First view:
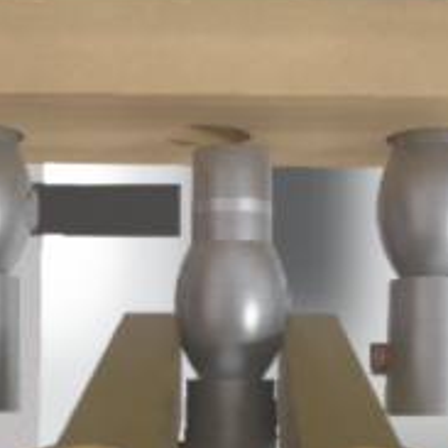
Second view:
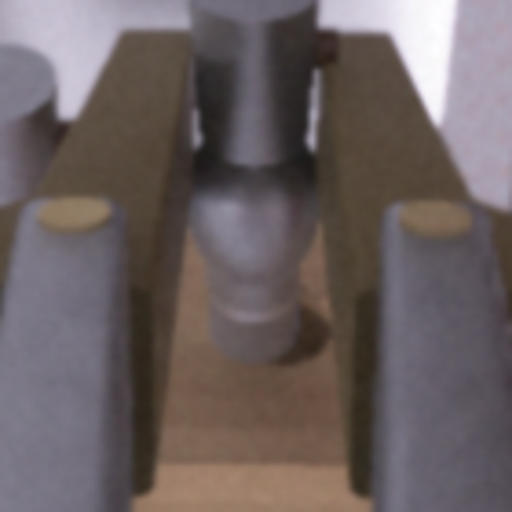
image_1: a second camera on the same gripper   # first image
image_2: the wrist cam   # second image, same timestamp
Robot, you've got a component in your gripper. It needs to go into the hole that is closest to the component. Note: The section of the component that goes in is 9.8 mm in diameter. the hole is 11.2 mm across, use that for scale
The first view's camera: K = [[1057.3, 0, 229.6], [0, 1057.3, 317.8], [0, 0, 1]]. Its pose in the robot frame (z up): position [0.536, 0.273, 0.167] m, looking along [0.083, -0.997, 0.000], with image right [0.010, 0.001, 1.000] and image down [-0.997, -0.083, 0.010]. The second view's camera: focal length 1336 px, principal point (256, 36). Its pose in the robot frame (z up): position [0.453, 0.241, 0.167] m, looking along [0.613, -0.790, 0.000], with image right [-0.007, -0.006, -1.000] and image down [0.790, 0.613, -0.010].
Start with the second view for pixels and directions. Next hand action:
Tilt the component's tail end 3° toward the camera, pivoting on its leading end. Shift the component 3.3 mm right and 3.3 mm away from the camera. Then guide it straight in.
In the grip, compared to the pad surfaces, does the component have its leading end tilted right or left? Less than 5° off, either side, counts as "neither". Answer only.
neither
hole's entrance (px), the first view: (205, 137)
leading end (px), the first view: (231, 151)
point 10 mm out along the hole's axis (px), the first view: (204, 215)
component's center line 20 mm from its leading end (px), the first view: (231, 313)
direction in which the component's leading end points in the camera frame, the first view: [0.00, -1.00, 0.03]
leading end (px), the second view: (253, 330)
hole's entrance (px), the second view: (283, 323)
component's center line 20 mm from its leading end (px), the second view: (254, 191)
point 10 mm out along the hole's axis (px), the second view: (285, 261)
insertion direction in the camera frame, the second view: [-0.01, 0.79, 0.61]
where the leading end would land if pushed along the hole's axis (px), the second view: (253, 345)
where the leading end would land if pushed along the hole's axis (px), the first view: (231, 130)
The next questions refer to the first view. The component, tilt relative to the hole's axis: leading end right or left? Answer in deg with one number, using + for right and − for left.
0
